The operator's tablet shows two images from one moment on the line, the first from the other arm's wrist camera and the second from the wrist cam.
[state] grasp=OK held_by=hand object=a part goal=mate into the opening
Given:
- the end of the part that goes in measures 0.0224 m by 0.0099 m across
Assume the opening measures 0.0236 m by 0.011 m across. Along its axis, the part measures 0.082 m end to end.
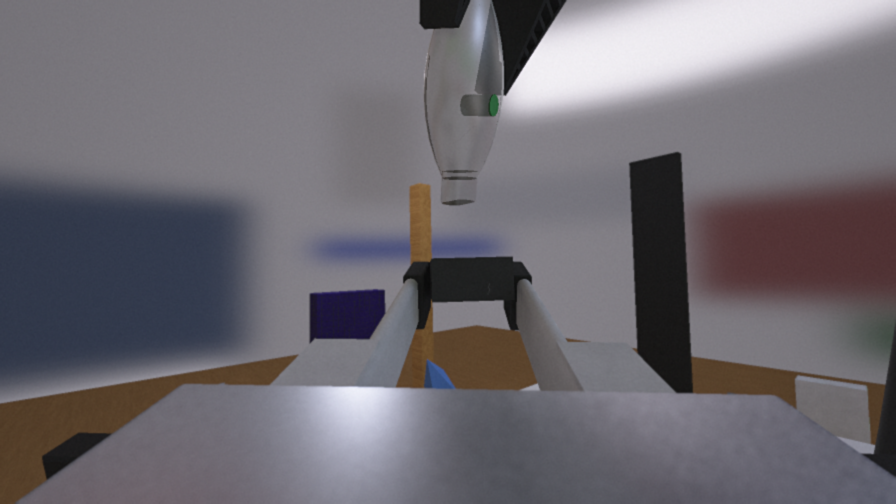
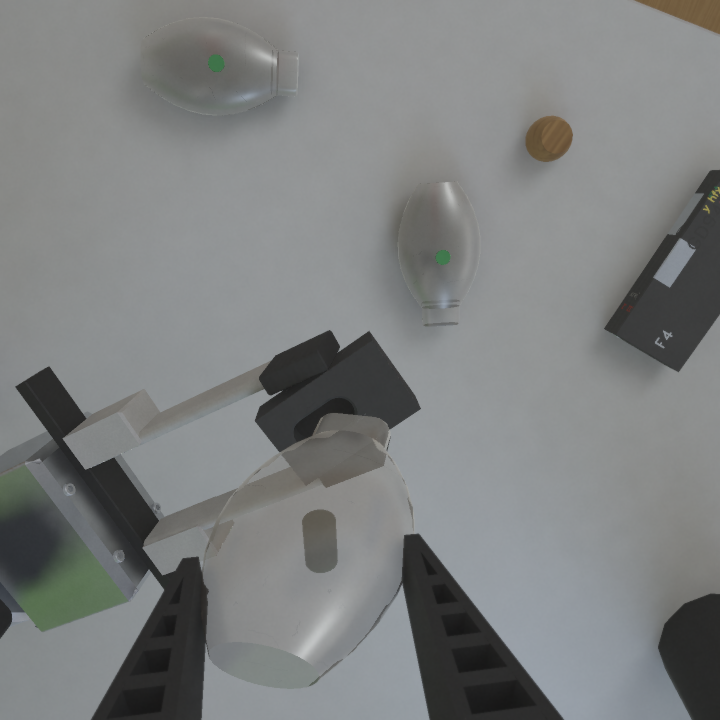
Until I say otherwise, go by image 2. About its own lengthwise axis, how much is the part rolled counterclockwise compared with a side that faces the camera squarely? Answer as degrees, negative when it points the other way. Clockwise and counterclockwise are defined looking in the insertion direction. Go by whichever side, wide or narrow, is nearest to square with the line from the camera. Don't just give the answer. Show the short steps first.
Across its tip, its midline runs from (321, 424) to (388, 431)
Square to the camera, that would run from (322, 415) to (387, 440)
So it's rolled about 19° counterclockwise
Answer: +19
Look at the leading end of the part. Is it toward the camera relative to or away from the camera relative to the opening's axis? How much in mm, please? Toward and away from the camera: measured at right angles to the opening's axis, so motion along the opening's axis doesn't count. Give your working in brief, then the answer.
Image 2: tip at (354, 427), opening at (323, 423)
Image 1: tip at (458, 202), opening at (465, 259)
Let g be the gap along the axis, d the offset away from image 2's camera, and s the offset to the right in image 2
s ≈ 9.9 mm
In image 2 it looks 0.9 mm out along the axis: 0.34 g + 0.94 d - 0.06 s = 0.9
In image 1 it looks 26.0 mm out along the axis: 1.0 g + 0.02 d - 0.03 s = 26.0
Solving: g = 26.5 mm, d = -8.0 mm
Answer: Toward, 8.0 mm
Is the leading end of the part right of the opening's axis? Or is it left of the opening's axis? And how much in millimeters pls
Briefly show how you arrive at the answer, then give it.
Tip at (354, 427), opening at (323, 423)
Gap along the axis ≈ 26.5 mm
Pushed straight in, it lands at (352, 401)
Its miss has a component of 28.8 px right
Scale that way ≈ 2.9 px/mm
Offset = 28.8 / 2.9 = 9.9 mm
Answer: Right, 9.9 mm
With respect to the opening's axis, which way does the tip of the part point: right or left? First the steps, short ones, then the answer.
Tip at (354, 427)
50 mm back along its center line: (308, 546)
If it were straight, that would be at (362, 503)
The difference has a component of 55.4 px left
At about 4.33 px/mm, that's 55.4 / 4.33 = 12.8 mm
Its tail end leans asin(12.8 / 50) = 15° that way, so its tip points right
Answer: Right
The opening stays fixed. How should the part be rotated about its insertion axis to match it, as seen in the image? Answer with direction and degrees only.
counterclockwise 35 degrees
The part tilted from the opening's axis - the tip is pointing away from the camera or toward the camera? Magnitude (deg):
Toward, 14 deg
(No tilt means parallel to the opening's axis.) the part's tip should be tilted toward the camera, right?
no
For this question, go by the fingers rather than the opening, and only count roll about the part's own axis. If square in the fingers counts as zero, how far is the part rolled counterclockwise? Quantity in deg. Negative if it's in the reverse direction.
0
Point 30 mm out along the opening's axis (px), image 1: (463, 188)
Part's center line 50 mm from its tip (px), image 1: (466, 82)
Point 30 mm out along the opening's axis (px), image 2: (322, 457)
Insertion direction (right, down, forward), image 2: [-0.04, -0.24, 0.97]
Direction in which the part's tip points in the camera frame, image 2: [0.21, -0.47, 0.86]
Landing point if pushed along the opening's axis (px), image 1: (460, 260)
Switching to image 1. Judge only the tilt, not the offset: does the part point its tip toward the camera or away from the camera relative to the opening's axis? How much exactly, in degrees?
Away, 20 deg
